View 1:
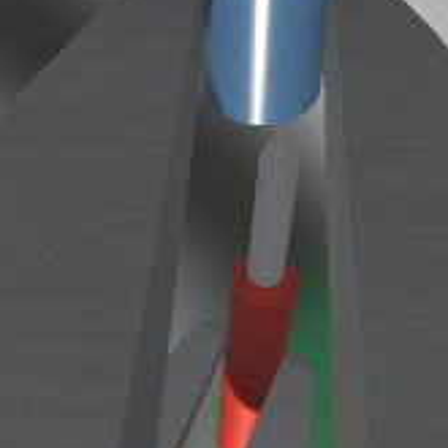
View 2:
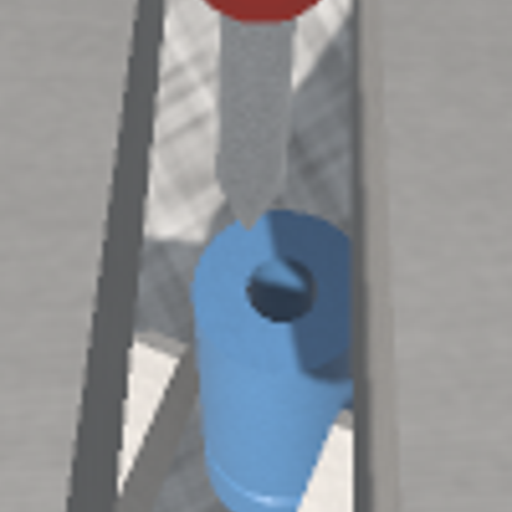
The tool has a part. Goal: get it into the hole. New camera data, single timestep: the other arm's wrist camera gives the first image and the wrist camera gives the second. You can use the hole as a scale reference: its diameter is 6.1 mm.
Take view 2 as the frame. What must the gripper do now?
Tilt the part's rear end 2.4° left, pivoting on its tip. Move the part 2.8 mm right and 1.8 mm towards the camera. Then push it straight in.
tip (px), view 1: (284, 121)
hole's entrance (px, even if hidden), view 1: (262, 81)
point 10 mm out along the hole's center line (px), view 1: (259, 131)
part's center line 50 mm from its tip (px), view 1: (259, 318)
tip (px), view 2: (248, 225)
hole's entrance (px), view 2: (281, 289)
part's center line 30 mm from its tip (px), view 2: (257, 27)
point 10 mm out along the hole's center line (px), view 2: (281, 233)
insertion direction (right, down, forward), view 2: [0.03, 0.65, 0.76]
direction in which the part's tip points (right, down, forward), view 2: [-0.02, 0.65, 0.76]
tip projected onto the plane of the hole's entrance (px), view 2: (249, 271)
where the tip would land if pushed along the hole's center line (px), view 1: (287, 79)
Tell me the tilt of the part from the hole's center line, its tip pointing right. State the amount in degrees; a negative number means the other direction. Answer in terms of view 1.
+2.2
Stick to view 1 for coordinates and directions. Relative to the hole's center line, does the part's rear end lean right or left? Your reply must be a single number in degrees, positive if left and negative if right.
+2.2
